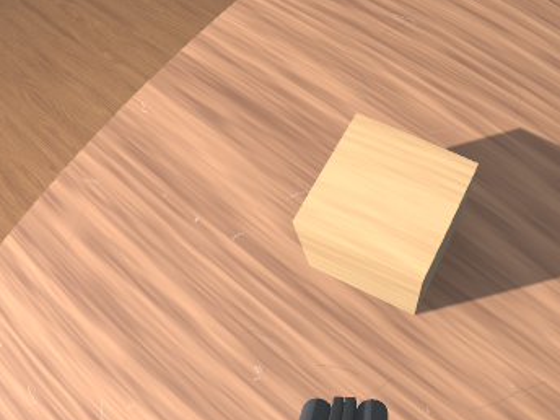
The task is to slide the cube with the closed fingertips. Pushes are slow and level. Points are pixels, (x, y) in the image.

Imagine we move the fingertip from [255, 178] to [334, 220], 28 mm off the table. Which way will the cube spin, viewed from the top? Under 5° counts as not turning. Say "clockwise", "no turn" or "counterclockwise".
counterclockwise
